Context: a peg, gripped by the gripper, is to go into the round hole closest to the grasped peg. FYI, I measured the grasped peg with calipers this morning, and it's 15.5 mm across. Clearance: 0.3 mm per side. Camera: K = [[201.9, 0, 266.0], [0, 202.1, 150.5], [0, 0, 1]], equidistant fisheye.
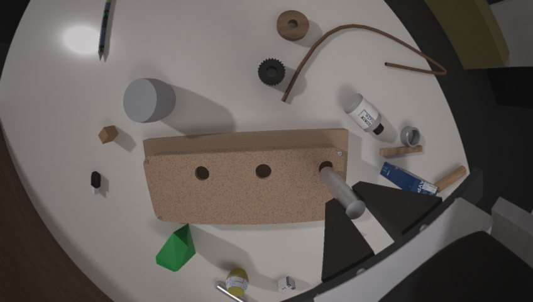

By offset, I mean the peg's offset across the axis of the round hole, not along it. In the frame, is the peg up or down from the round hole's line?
It's down from the line in the frame.
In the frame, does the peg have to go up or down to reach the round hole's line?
It has to go up in the frame.
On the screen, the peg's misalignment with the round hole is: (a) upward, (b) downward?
(b) downward
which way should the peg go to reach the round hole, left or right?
right
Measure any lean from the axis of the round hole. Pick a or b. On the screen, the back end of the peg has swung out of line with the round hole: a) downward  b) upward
a
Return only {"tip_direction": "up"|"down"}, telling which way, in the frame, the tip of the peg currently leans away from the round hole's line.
{"tip_direction": "up"}
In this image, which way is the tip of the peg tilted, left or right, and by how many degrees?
Left, 2 degrees
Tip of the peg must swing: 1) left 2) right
2
